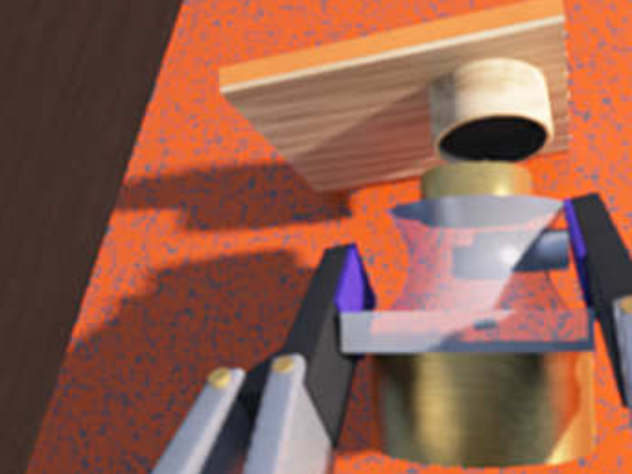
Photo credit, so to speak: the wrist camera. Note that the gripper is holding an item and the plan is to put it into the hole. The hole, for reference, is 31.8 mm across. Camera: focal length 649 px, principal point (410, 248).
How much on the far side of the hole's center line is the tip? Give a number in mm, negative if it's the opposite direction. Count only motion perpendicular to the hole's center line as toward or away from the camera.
-6
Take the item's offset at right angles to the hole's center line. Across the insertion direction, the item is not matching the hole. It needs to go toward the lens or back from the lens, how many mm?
Back from the lens, 6 mm.
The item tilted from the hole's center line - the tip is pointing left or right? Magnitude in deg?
Right, 5°
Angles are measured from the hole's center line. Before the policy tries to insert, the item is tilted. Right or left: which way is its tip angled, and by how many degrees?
Right, 5 degrees
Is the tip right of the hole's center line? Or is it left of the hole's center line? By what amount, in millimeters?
Left, 6 mm
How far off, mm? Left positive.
6 mm
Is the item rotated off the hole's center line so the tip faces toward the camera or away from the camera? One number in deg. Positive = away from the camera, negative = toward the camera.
-13
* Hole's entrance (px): (492, 144)
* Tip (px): (474, 174)
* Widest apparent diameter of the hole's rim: 111 px
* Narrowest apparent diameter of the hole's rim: 52 px
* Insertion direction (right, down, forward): [-0.06, -0.94, 0.33]
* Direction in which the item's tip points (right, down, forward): [-0.02, -1.00, 0.10]
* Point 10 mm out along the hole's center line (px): (495, 175)
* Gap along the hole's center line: 12 mm
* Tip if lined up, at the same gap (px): (496, 181)
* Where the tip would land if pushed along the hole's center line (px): (470, 135)
